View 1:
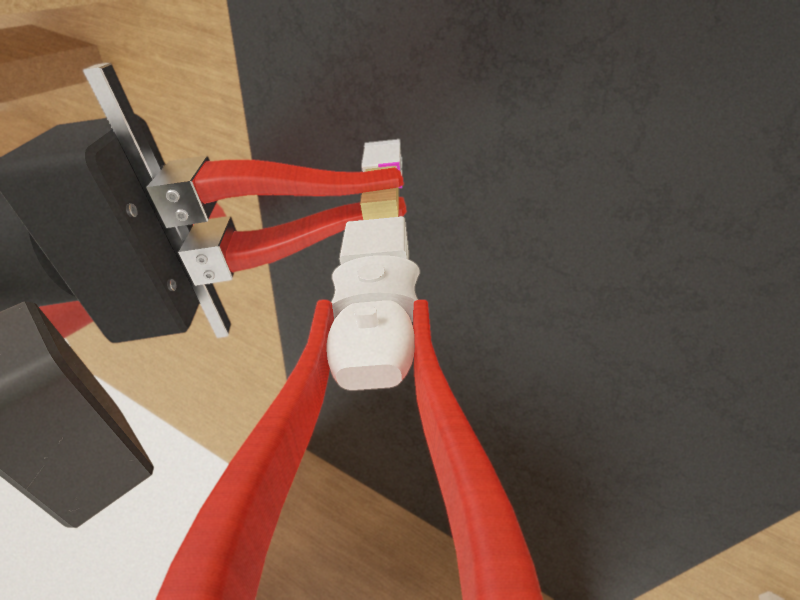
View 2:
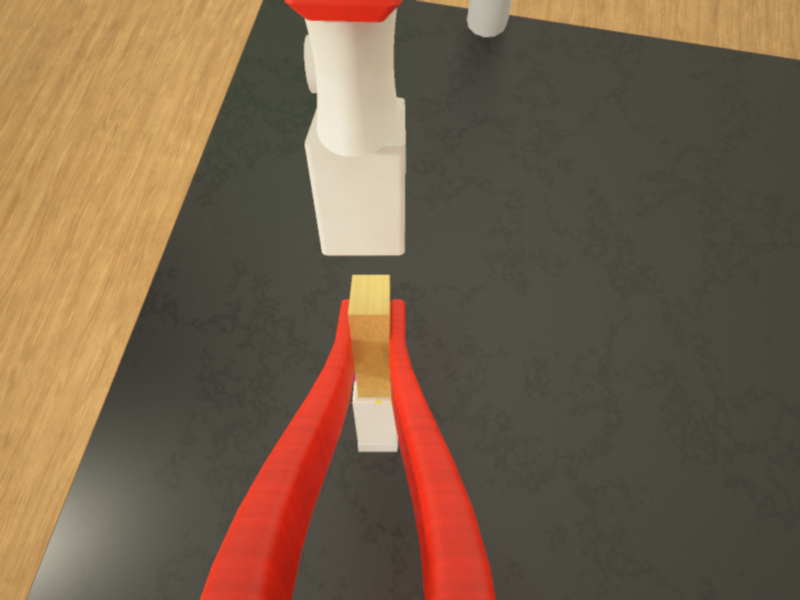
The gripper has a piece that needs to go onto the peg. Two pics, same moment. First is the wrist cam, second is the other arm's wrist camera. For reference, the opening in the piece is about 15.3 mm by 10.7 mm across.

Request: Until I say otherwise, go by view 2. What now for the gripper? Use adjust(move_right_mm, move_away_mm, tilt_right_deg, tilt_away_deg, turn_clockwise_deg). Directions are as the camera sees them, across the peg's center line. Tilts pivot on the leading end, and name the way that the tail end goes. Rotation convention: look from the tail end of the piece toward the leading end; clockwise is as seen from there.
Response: adjust(-0.2, 0.0, 0, 0, 0)
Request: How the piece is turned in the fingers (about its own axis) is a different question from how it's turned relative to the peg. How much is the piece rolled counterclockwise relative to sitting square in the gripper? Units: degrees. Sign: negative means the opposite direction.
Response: 6
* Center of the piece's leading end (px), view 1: [378, 238]
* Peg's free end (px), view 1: [379, 212]
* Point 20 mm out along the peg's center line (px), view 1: [378, 237]
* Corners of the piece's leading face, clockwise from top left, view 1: [345, 221], [404, 215], [408, 255], [353, 260]
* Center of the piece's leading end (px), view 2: [366, 225]
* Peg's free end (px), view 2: [369, 293]
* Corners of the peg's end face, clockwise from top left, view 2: [352, 274], [389, 274], [388, 314], [348, 314]
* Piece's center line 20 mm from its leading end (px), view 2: [359, 134]
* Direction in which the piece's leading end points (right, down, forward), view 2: [0.00, 0.71, 0.70]
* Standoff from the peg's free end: 20.3 mm
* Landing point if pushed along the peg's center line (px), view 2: [370, 293]
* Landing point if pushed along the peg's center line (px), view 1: [379, 213]
